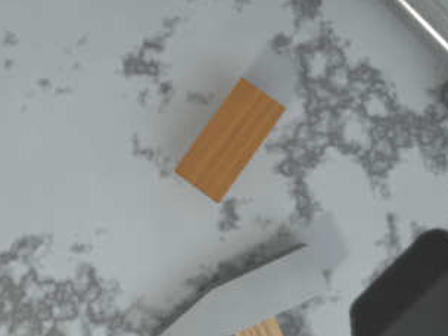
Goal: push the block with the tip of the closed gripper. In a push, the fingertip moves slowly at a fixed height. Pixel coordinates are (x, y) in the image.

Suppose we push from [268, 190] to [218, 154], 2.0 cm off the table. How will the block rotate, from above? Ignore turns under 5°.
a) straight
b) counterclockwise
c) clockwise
c
